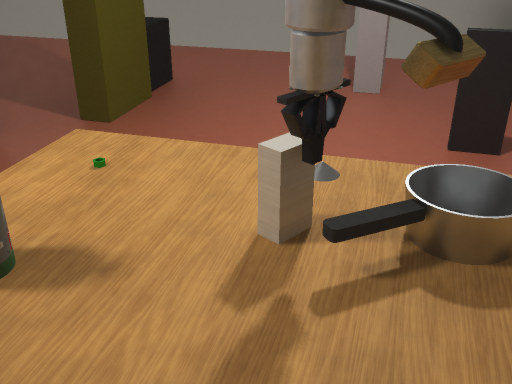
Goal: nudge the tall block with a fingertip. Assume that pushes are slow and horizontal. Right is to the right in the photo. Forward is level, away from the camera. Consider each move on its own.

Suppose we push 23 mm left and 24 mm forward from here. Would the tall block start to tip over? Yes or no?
Yes

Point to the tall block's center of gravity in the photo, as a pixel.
[286, 187]

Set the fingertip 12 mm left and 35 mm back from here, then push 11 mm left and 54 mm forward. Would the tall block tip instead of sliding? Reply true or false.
true

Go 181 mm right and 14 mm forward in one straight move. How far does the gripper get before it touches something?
All the way

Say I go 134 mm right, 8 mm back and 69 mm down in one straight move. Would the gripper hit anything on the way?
Yes
